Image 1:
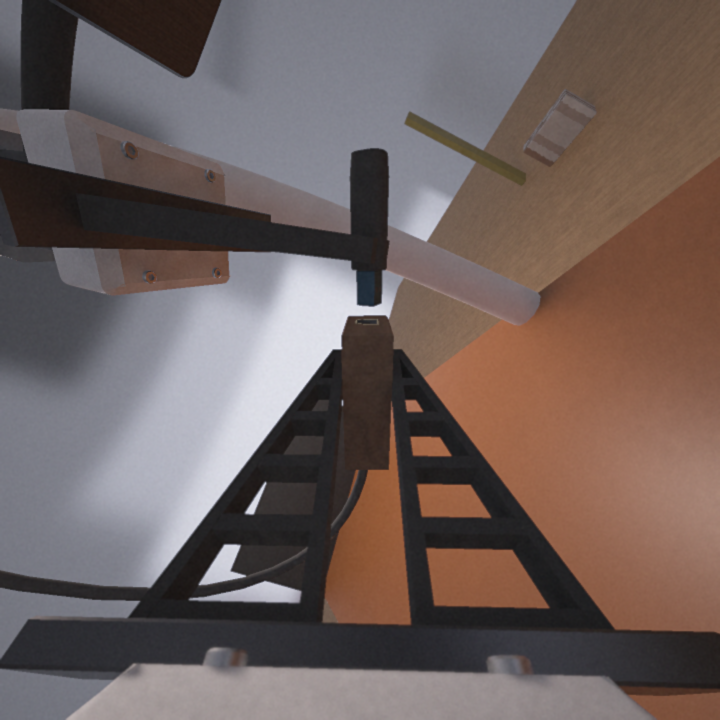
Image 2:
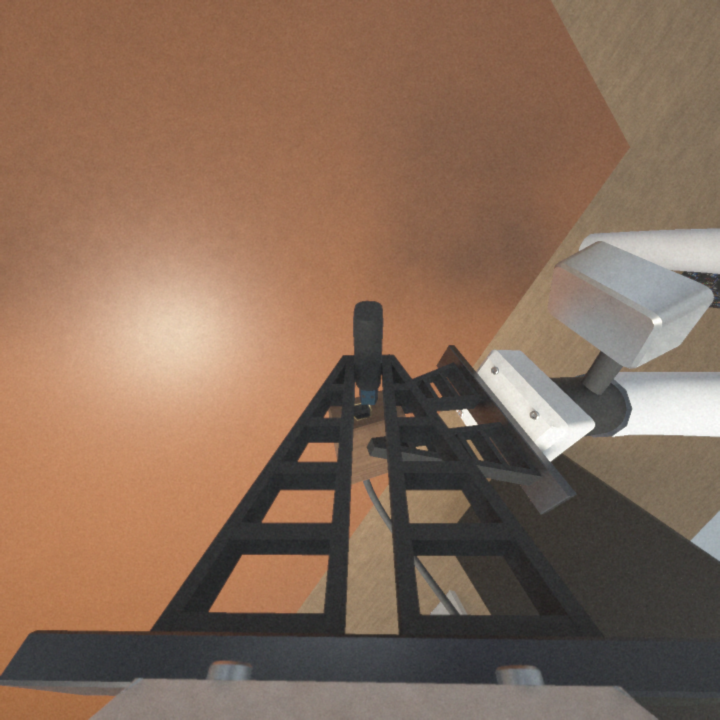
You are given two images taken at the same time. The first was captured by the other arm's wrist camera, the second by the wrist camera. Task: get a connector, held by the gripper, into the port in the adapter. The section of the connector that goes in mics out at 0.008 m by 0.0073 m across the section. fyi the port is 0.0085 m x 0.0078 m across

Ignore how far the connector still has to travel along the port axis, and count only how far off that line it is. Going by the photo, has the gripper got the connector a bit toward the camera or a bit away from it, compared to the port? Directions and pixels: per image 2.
A bit away from the camera, 1.8 mm.

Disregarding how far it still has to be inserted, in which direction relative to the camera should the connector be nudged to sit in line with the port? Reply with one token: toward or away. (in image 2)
toward

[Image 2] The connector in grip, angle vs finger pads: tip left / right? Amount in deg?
0°

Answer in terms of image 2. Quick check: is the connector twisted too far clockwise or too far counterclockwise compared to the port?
clockwise

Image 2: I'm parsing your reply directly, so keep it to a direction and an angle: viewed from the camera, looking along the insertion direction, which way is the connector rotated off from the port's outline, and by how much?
clockwise 23°
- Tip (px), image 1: (368, 304)
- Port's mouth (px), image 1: (366, 321)
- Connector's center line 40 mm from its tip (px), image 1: (369, 176)
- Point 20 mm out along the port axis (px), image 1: (367, 266)
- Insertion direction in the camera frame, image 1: [0.01, 0.93, 0.36]
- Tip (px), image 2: (368, 398)
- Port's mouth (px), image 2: (361, 411)
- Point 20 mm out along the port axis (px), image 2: (360, 382)
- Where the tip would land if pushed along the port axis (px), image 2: (368, 407)
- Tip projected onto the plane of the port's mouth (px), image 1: (368, 323)

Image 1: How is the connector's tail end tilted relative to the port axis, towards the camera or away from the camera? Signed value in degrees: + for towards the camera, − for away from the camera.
0
